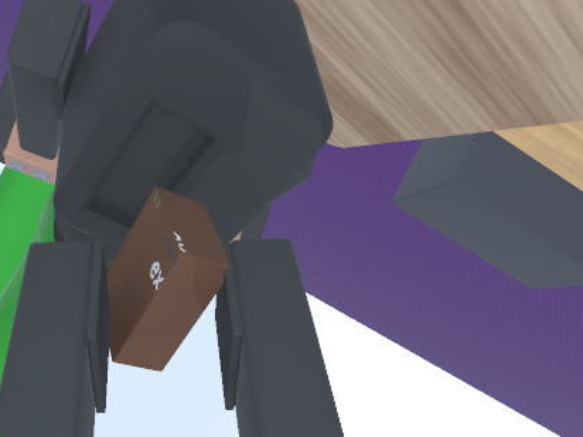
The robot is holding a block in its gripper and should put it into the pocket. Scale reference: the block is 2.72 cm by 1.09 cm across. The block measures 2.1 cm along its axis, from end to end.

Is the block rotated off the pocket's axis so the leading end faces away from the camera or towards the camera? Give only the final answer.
away

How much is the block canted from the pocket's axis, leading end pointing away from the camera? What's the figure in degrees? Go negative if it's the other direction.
8
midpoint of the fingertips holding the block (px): [162, 280]
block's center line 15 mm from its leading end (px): [163, 297]
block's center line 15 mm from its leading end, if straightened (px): [147, 305]

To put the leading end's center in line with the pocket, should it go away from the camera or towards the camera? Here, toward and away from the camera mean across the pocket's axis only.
towards

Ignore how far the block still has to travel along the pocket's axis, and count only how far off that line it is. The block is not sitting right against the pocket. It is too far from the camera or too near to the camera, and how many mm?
Too far from the camera, by 4.7 mm.
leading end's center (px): [147, 249]
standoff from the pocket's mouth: 15.3 mm
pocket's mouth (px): [147, 181]

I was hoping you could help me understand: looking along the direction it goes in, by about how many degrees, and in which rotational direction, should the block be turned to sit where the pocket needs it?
2° clockwise

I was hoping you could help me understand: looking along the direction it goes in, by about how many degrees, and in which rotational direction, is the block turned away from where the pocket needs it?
2° counterclockwise

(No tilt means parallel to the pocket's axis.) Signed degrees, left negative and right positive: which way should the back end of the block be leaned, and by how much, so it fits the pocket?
-11°
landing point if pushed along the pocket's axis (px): [146, 198]

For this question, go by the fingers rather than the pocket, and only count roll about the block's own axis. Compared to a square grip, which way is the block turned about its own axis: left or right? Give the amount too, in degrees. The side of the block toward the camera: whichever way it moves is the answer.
29° right
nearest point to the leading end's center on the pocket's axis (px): [148, 232]
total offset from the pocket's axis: 4.7 mm
